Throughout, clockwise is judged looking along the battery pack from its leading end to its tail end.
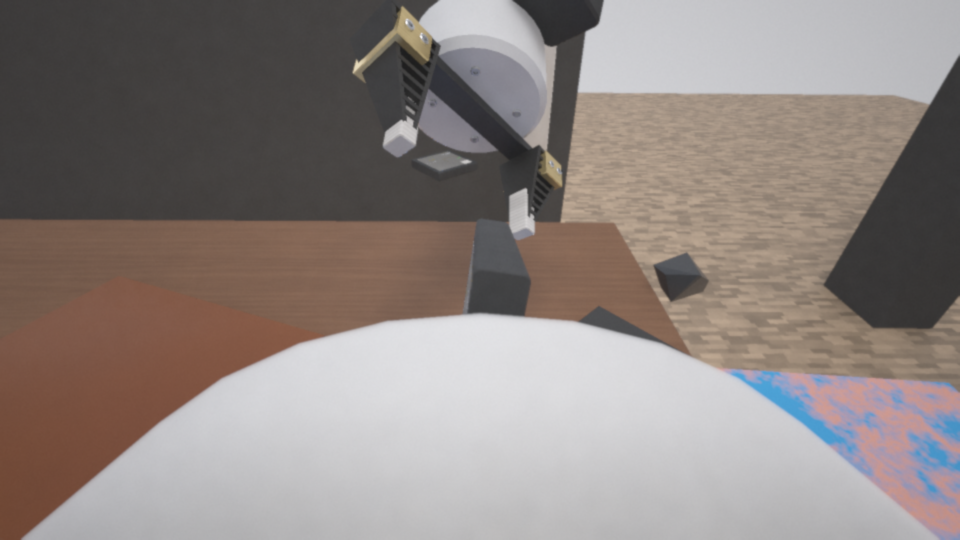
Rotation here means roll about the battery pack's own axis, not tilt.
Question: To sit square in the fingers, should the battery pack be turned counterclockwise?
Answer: no

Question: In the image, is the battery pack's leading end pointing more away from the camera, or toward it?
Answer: away
